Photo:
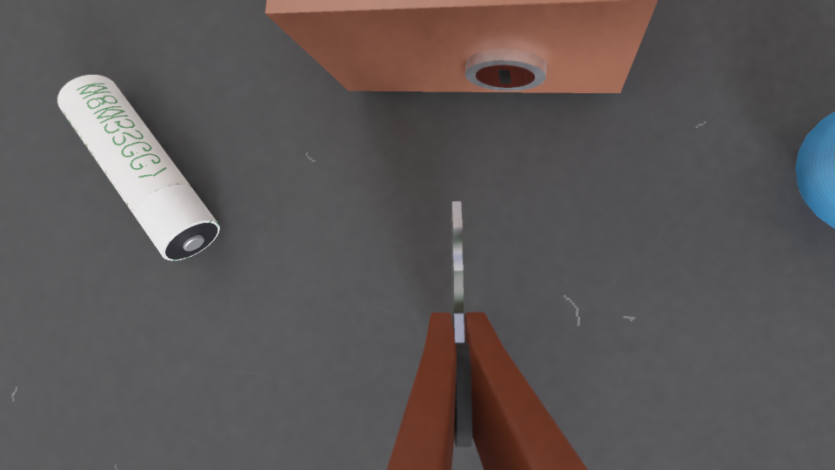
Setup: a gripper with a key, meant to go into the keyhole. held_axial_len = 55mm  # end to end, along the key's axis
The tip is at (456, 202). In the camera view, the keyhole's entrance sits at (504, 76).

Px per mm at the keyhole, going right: 4.3
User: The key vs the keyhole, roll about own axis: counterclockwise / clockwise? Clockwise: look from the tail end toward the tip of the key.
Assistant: Clockwise
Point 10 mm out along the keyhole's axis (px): (501, 118)
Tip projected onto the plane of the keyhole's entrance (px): (467, 81)
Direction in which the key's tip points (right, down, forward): [-0.01, -1.00, 0.08]
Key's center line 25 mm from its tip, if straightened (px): (446, 306)
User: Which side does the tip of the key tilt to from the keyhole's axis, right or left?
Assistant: Left
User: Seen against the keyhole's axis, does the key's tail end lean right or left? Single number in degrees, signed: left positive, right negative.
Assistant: -6.5
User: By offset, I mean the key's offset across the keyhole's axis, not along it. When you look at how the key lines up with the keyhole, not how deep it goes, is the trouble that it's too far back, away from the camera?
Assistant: Yes
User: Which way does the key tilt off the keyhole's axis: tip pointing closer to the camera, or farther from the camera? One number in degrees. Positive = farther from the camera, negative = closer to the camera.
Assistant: 1.0
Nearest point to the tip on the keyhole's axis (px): (493, 203)
